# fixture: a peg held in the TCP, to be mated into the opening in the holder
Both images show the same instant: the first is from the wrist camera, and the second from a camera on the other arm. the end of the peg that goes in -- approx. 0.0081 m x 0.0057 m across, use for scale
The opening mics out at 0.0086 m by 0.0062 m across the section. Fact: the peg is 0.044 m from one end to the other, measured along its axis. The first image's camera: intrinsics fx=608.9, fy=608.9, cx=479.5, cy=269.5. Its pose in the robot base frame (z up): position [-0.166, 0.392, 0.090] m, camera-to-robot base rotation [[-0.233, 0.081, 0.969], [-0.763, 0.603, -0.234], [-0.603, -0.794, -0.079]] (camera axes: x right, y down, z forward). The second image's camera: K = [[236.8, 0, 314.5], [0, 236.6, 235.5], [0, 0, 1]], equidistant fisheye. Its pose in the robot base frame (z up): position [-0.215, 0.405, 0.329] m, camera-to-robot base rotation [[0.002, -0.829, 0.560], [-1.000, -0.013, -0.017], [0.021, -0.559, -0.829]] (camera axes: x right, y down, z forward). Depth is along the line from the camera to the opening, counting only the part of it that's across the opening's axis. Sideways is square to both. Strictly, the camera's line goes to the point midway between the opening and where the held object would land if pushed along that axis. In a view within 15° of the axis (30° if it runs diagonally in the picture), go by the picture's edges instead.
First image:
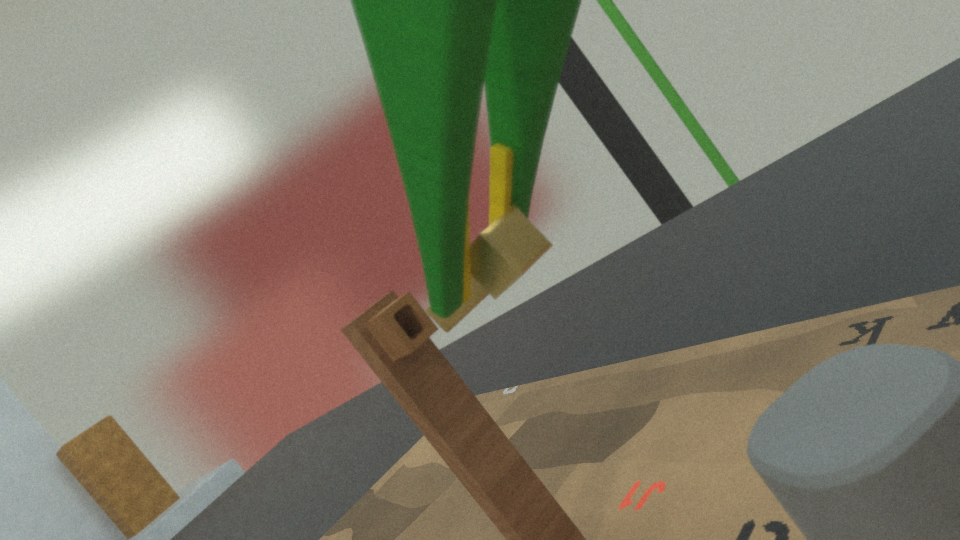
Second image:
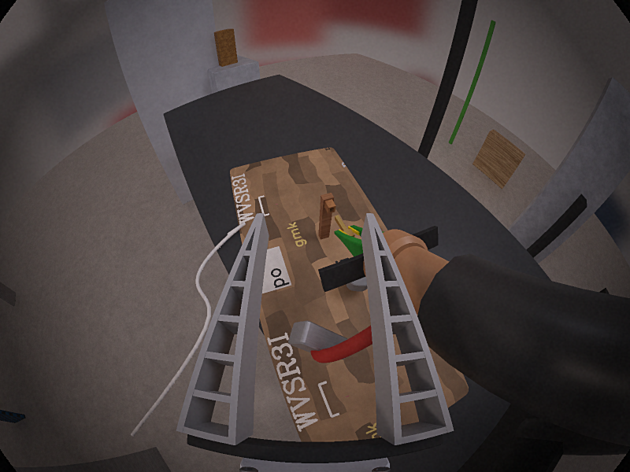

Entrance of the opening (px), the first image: (410, 321)
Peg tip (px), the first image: (442, 315)
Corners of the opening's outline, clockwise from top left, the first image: (392, 315), (408, 302), (427, 327), (411, 341)
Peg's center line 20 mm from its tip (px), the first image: (472, 285)
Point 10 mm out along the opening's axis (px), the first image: (425, 313)
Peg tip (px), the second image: (336, 217)
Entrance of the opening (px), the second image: (331, 209)
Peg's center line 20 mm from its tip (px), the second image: (342, 227)
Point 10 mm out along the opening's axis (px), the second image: (334, 215)
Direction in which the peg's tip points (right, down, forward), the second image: [-0.35, -0.69, 0.64]
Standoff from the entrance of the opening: 12.4 mm
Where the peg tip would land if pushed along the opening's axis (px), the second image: (333, 210)
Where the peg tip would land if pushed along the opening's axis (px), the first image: (423, 325)

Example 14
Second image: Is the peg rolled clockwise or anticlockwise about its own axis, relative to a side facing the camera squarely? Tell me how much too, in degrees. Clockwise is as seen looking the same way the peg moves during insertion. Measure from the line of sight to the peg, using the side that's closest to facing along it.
Can't tell exactly from this view: somewhere between 45 degrees clockwise and 25 degrees anticlockwise. A closer look or another angle would help.

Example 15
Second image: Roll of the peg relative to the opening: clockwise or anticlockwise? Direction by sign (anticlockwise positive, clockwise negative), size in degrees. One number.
2

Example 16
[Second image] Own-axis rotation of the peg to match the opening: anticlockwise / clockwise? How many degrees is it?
2 degrees clockwise

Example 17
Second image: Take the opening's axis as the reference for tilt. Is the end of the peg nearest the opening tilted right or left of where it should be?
left

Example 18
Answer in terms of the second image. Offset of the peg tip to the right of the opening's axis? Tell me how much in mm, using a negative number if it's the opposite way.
1.0

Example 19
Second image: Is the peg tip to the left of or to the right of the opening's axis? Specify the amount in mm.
1.0 mm right

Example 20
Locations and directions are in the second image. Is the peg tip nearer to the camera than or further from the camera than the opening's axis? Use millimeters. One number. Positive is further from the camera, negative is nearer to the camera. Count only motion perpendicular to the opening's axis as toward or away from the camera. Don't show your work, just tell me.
3.7

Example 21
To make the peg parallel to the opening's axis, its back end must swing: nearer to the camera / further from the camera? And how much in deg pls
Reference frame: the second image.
8 degrees further

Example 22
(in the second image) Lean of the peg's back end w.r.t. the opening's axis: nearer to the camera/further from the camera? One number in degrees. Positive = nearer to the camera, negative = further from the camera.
8
